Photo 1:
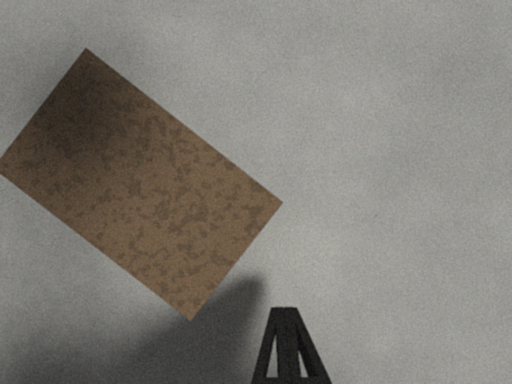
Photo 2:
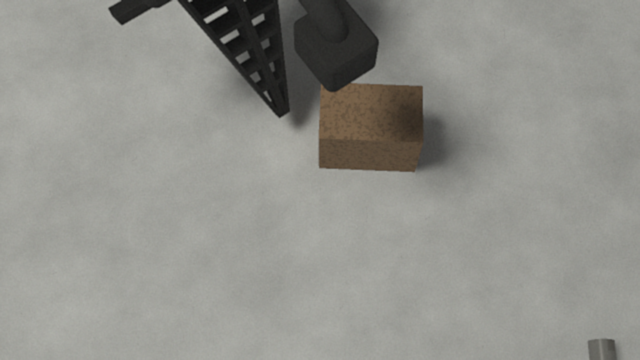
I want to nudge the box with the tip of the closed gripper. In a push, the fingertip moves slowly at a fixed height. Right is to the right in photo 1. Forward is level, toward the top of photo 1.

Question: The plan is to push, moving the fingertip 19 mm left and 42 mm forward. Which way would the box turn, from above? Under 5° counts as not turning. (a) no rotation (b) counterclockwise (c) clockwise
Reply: b

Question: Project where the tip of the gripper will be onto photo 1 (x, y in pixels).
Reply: [225, 186]

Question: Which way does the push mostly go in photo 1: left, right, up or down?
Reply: up

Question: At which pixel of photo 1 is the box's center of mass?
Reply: [162, 185]

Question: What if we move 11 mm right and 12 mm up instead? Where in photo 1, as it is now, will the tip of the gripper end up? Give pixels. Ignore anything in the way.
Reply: [323, 326]
